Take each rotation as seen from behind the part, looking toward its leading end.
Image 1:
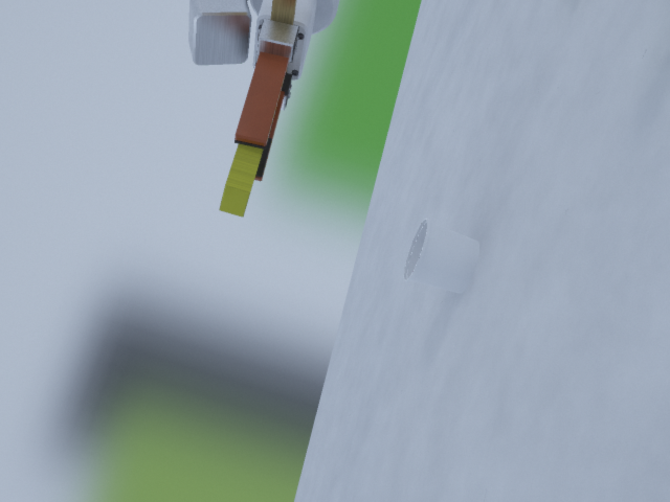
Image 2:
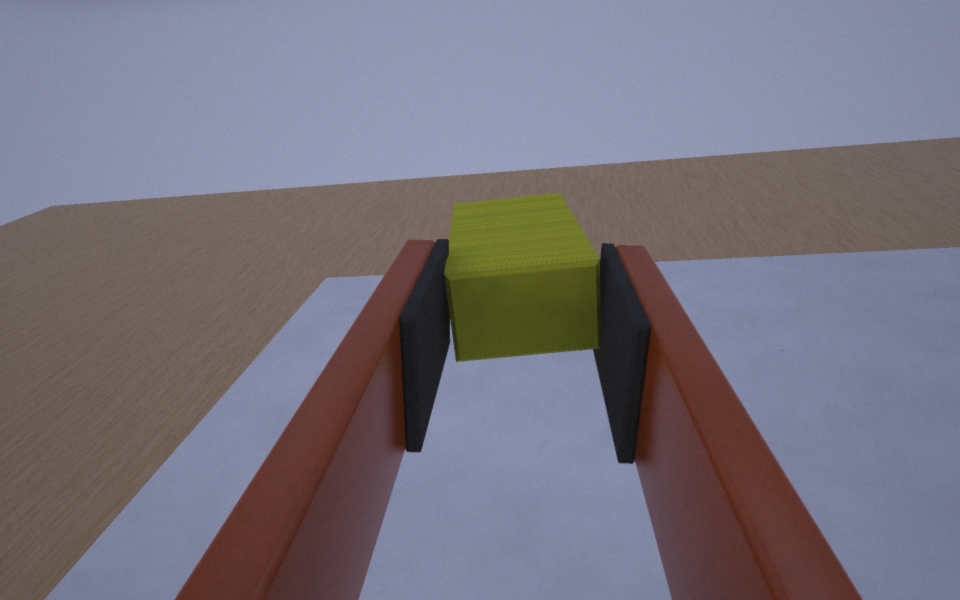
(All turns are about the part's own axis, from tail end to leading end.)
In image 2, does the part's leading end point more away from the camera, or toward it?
Away
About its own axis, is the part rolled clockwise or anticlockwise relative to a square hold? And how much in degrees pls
Anticlockwise, 6°
